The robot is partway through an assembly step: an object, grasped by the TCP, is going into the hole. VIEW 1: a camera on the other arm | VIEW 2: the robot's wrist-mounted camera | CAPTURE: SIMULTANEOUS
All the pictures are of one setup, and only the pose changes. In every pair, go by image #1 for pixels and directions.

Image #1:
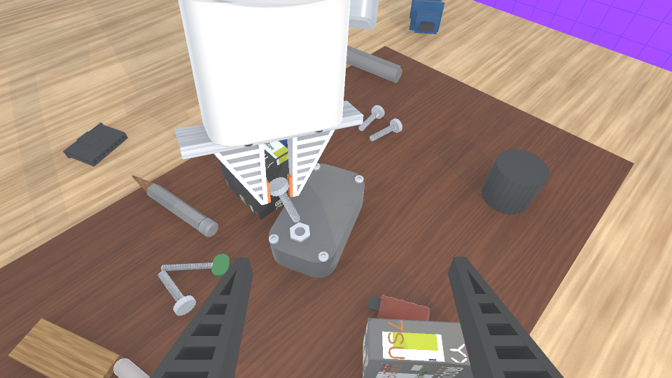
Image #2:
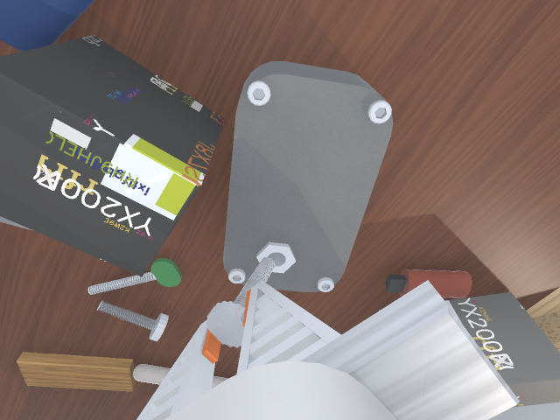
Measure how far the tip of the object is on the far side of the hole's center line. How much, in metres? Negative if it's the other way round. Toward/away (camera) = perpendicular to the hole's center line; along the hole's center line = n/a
0.0047

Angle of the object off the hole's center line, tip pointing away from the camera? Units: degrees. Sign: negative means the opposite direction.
-13

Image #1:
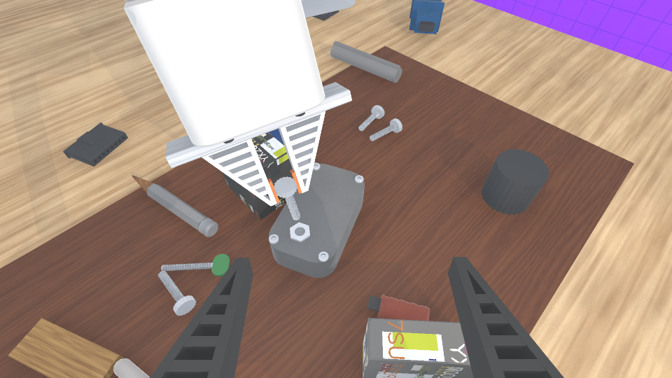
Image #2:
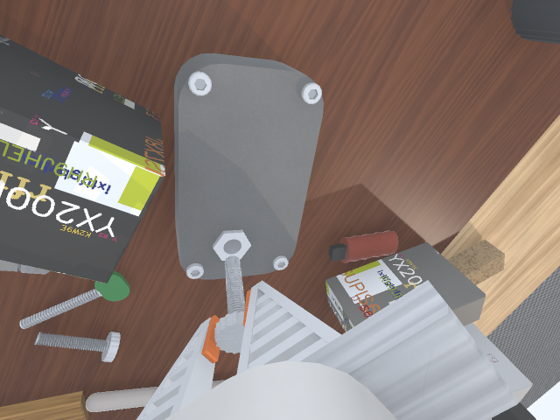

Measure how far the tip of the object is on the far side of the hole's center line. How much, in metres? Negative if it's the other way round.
0.0033

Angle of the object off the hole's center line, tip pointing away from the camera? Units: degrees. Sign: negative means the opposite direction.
-2

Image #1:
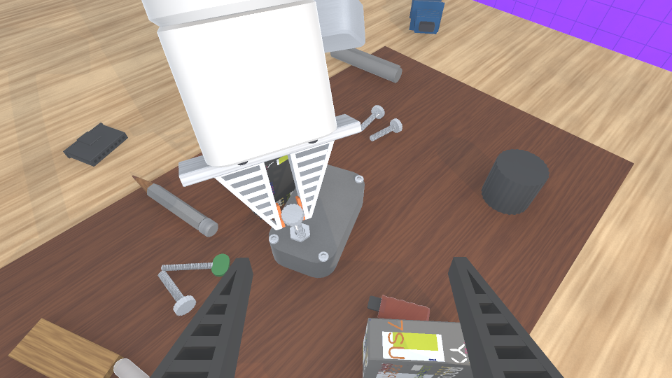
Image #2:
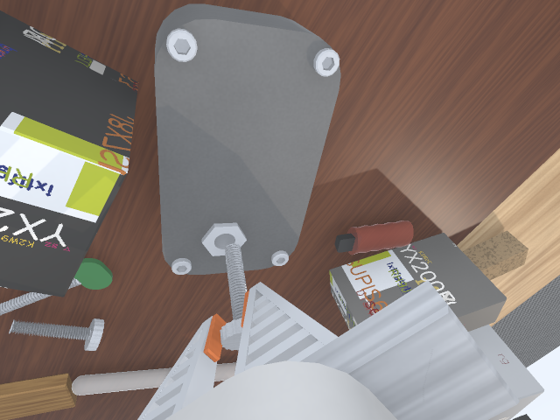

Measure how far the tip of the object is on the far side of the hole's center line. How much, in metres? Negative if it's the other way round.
-0.0033

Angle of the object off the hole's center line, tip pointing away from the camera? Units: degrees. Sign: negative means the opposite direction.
7

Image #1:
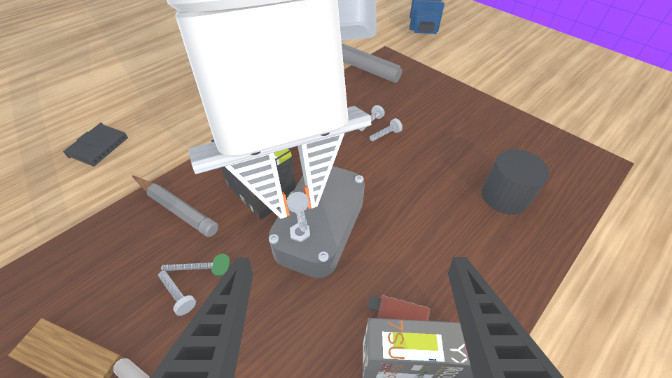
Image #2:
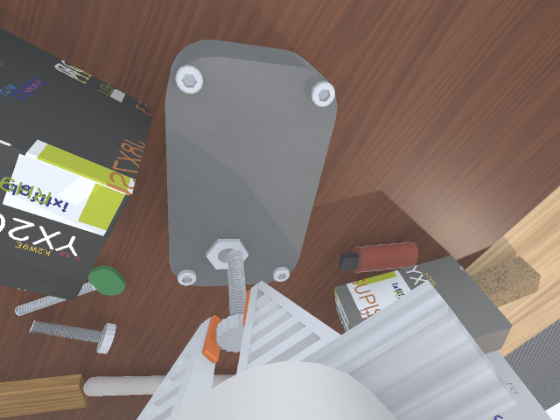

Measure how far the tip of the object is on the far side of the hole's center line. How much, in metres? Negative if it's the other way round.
0.0006

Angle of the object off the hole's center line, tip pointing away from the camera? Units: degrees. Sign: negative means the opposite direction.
1

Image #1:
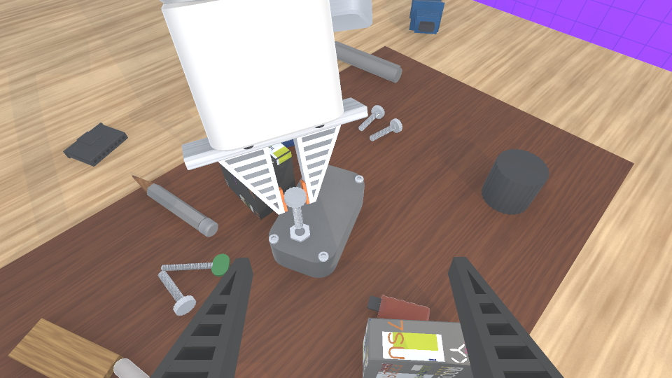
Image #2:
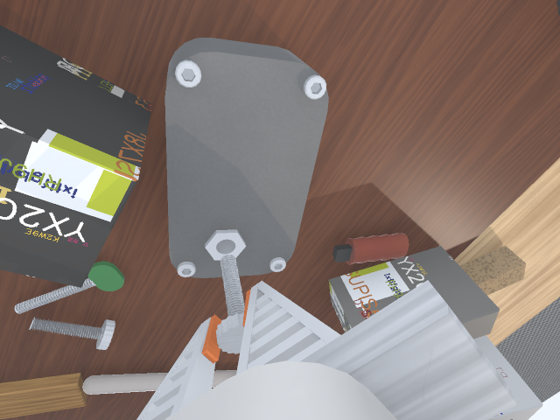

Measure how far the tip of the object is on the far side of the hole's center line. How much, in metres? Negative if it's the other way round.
0.0000

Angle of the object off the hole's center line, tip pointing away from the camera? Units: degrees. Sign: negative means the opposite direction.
0
